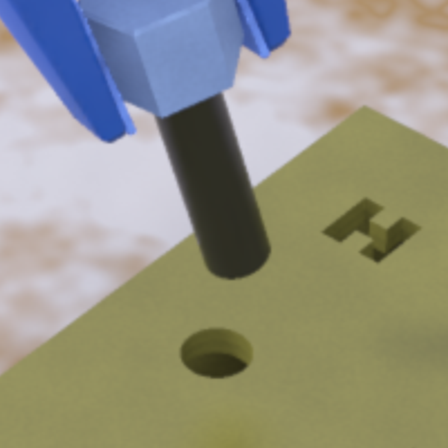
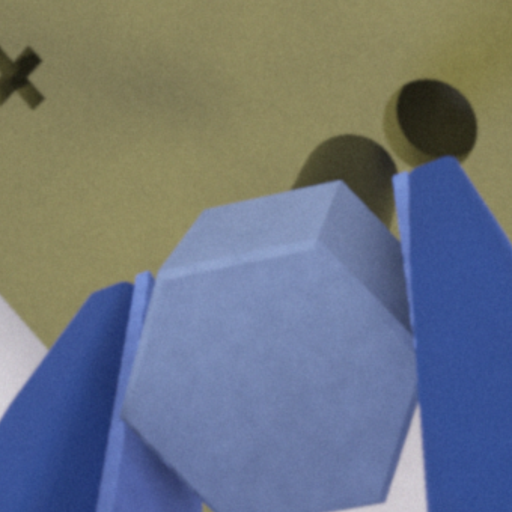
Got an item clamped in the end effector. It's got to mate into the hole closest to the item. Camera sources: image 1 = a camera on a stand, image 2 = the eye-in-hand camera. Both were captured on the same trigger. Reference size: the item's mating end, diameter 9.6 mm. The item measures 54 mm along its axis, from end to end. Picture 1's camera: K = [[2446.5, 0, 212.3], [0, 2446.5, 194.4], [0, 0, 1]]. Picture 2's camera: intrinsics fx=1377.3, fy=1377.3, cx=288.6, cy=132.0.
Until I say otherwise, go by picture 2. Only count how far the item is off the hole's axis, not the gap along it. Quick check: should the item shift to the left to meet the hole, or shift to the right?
It should shift to the right.

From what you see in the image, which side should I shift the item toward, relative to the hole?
The right

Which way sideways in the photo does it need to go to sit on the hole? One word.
right

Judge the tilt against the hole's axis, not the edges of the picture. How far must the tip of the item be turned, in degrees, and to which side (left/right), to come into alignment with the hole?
14 degrees, right

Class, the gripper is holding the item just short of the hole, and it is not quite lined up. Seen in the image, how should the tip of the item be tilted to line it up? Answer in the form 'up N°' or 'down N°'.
up 6°

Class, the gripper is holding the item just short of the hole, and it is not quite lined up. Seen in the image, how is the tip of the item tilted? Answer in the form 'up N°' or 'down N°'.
down 6°

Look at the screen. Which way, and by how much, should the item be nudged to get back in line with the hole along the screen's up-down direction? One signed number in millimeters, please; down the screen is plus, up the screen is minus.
-0.6 mm
